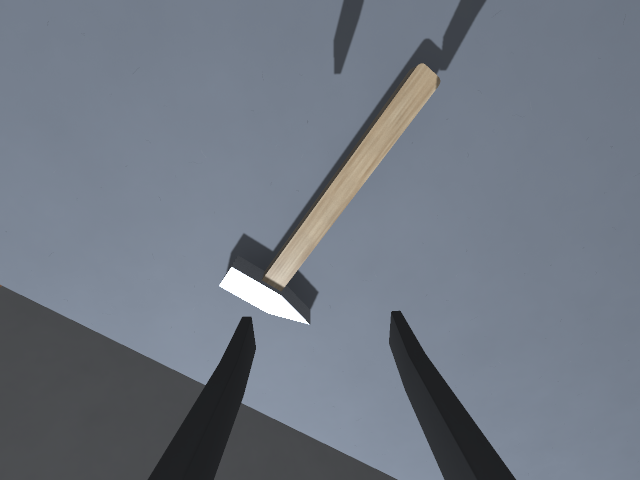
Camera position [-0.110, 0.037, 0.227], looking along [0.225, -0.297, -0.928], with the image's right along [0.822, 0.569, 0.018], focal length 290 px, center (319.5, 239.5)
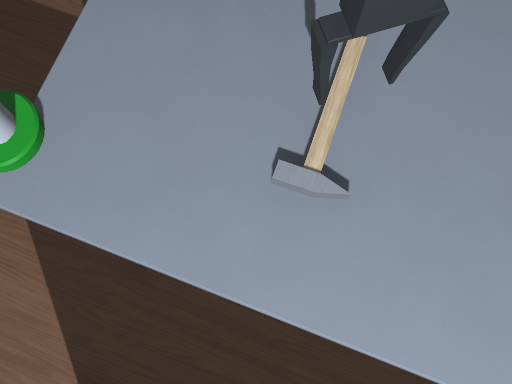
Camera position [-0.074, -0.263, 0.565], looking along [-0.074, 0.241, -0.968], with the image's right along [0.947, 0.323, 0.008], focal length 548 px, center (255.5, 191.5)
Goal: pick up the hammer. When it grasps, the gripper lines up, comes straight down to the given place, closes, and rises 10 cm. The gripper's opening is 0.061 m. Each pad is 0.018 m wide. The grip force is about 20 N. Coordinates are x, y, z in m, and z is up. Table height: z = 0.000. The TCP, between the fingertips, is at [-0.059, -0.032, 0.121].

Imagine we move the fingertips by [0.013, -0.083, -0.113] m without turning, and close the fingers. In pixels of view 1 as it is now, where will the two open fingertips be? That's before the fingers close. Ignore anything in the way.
[245, 317] and [312, 315]

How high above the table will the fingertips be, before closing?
0.008 m

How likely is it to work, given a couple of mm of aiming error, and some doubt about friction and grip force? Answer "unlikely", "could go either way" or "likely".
could go either way

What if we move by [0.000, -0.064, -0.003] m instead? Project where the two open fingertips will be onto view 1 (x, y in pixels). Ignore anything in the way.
[193, 411] and [310, 406]

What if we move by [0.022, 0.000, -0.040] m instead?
[299, 304] and [401, 300]

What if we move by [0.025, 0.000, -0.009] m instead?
[301, 343] and [423, 339]

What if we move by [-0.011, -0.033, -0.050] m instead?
[227, 306] and [323, 302]

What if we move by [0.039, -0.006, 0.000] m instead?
[318, 377] and [444, 372]

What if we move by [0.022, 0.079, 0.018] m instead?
[425, 237] and [610, 231]

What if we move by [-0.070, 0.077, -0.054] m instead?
[227, 88] and [352, 84]

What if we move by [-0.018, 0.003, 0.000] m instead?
[222, 309] and [363, 304]
